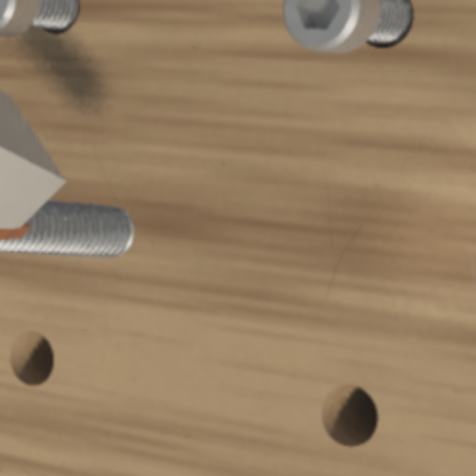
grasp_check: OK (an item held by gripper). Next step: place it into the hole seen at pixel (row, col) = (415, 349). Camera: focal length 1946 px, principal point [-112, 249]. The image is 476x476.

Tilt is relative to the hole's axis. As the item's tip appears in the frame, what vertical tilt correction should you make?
Tip tilted up

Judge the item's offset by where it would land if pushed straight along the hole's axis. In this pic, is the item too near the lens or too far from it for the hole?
Too far

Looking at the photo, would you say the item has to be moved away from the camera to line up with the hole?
No

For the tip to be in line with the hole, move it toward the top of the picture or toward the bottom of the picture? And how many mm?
Down, 15.9 mm

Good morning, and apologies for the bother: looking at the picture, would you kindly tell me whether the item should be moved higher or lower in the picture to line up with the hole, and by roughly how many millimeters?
Lower, by 15.9 mm
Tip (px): [114, 231]
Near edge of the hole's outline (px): [377, 413]
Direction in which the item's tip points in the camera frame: [0.67, 0.03, 0.74]
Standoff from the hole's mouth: 14.5 mm
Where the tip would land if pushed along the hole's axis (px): [215, 228]
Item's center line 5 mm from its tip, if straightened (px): [75, 233]
